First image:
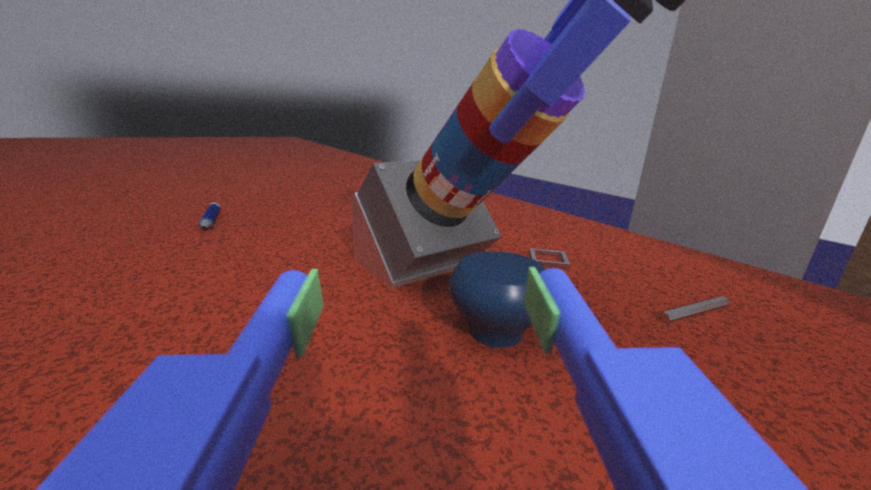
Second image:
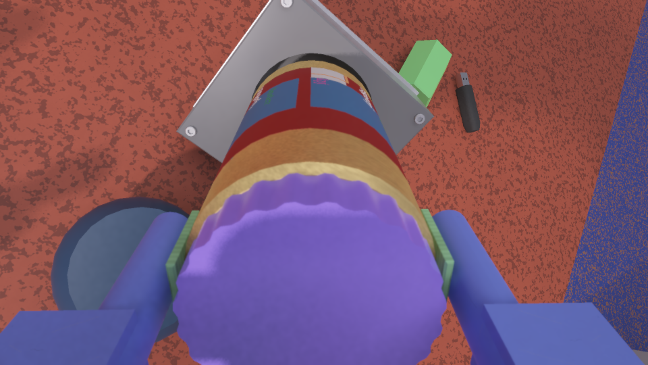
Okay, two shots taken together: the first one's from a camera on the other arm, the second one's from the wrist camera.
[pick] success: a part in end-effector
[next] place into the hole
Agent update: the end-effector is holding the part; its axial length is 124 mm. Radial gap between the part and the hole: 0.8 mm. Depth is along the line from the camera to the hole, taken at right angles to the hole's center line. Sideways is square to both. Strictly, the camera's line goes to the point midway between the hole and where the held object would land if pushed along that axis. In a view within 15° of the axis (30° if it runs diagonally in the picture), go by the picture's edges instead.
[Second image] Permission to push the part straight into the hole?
Yes. It's lined up and straight, so slide it straight in.
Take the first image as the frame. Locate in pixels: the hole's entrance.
(438, 196)
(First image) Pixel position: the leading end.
(444, 188)
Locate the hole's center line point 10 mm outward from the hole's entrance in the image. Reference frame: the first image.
(444, 189)
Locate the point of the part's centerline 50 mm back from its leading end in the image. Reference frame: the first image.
(477, 149)
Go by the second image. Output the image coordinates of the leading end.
(312, 124)
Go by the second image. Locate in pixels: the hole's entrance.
(312, 116)
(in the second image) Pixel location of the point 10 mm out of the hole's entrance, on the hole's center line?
(312, 123)
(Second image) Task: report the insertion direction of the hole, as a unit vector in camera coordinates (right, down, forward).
[-0.03, -0.45, 0.89]
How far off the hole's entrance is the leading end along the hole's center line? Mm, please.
11 mm
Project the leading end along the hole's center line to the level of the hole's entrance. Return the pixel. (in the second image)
(312, 116)
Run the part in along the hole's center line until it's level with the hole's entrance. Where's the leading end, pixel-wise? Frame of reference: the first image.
(438, 196)
